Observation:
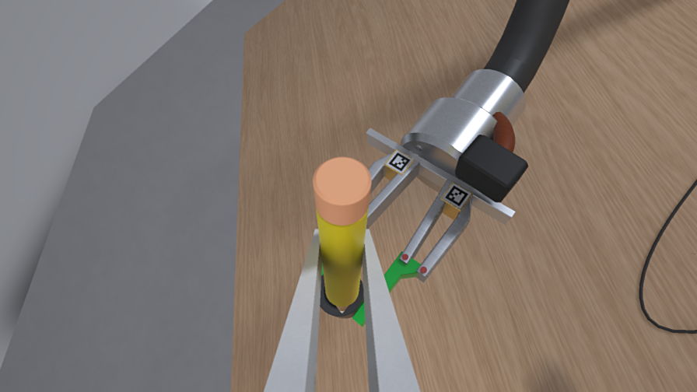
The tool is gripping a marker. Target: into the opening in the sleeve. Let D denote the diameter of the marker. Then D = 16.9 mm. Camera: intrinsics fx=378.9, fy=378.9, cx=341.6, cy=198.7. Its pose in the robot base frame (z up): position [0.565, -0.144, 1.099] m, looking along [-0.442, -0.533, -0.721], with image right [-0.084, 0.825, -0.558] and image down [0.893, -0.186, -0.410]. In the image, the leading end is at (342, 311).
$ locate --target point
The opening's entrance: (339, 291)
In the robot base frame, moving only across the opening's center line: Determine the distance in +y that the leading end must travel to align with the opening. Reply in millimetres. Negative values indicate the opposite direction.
-5
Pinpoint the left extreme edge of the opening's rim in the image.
(323, 291)
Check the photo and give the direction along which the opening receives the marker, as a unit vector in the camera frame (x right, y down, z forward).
[0.14, 0.34, 0.93]
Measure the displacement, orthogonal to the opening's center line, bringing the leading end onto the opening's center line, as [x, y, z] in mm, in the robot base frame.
[-13.9, -4.6, 4.1]
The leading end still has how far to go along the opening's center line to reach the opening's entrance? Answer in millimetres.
Hard to tell from nearly end-on: probably 0 to 26 mm. A look from the side would settle it.
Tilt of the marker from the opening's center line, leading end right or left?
Left
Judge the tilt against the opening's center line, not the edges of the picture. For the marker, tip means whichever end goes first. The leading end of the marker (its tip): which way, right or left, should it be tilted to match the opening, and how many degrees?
Right, 8°
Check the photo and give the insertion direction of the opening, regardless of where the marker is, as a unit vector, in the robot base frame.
[-0.12, -0.44, -0.89]
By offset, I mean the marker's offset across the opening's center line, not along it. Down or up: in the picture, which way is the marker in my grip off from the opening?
down
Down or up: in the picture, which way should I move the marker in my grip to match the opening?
up
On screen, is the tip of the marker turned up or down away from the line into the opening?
down
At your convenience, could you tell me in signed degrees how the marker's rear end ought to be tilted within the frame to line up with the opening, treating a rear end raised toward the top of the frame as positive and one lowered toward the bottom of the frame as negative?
-11°
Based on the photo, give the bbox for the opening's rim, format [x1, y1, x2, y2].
[323, 275, 355, 307]
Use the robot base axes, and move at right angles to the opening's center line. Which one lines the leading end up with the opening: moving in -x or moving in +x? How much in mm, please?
-x, 14 mm
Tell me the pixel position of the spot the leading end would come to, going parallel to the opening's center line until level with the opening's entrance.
(346, 313)
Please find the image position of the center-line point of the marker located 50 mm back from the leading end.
(342, 283)
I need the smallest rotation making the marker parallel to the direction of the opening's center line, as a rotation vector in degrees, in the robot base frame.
[7, 10, -6]
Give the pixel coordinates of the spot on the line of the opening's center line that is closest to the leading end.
(334, 287)
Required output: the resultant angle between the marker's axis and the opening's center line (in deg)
14°
